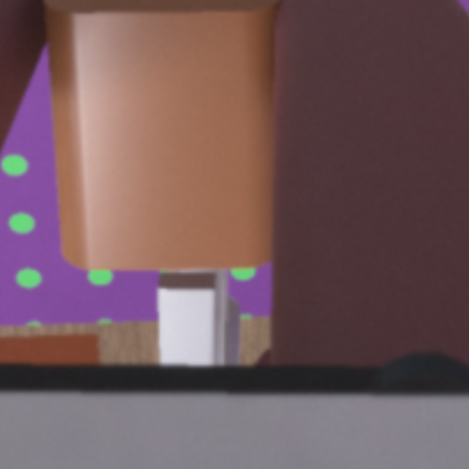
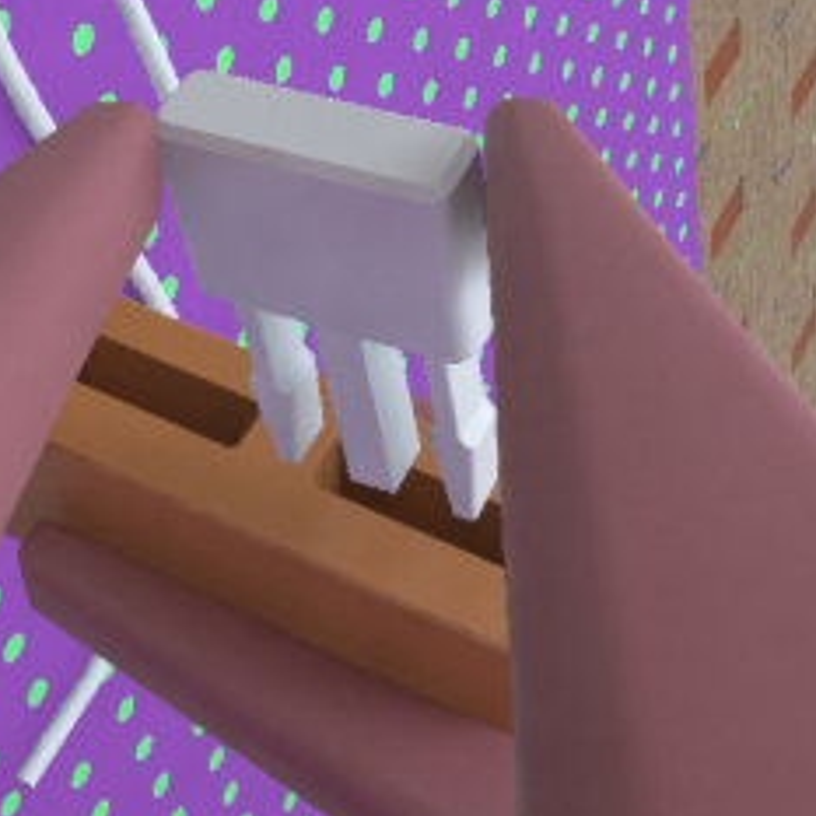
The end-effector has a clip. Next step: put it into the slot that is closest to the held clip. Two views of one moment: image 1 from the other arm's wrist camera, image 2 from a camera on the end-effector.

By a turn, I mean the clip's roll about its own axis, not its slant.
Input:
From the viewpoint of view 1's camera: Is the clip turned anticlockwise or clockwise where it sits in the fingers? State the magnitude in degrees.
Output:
25 degrees anticlockwise

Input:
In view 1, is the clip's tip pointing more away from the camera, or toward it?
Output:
toward
